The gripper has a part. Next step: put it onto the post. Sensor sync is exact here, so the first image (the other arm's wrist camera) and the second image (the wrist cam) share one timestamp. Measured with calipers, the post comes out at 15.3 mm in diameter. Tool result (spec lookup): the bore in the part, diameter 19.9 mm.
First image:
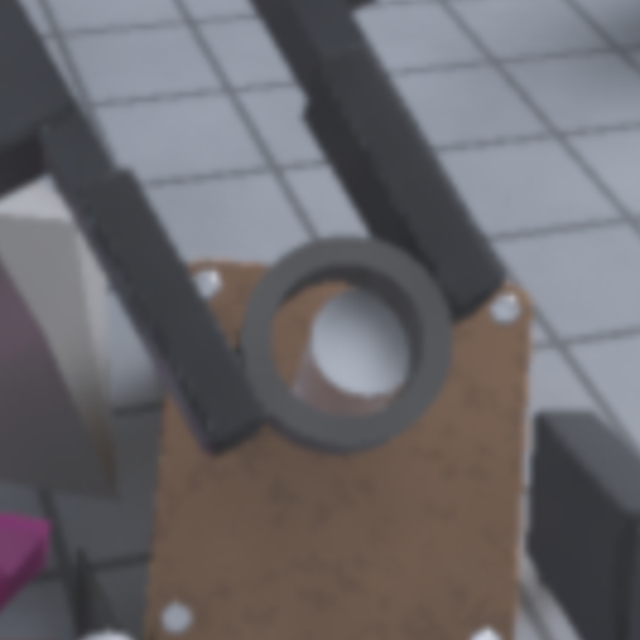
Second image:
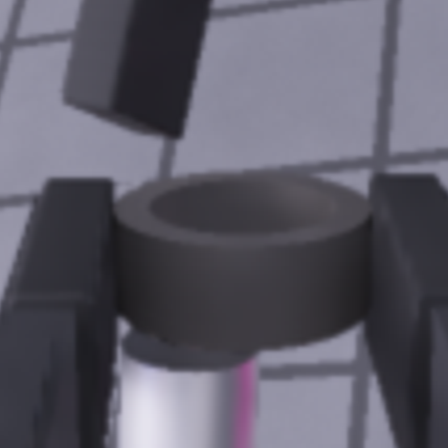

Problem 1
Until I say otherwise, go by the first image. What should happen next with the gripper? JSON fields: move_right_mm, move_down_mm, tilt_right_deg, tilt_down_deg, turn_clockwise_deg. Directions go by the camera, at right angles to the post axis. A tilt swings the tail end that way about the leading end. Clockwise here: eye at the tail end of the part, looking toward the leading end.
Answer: {"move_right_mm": 4.7, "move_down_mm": -3.0, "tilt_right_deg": -2, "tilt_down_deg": 0, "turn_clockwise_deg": 0}
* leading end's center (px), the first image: (336, 355)
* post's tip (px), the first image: (366, 340)
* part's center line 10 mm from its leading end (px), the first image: (346, 340)
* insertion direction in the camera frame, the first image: [0.02, 0.14, 0.99]
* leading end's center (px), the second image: (242, 304)
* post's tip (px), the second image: (190, 343)
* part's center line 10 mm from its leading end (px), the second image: (242, 215)
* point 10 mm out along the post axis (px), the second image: (192, 256)
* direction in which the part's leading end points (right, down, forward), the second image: [0.01, 0.96, 0.29]
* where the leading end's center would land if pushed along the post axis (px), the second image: (241, 343)
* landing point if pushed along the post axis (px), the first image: (333, 361)
